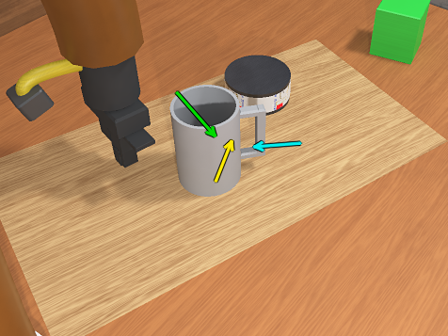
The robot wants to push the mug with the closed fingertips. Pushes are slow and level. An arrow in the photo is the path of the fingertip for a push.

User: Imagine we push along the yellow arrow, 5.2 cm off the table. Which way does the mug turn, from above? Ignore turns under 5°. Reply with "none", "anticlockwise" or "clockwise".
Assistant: anticlockwise
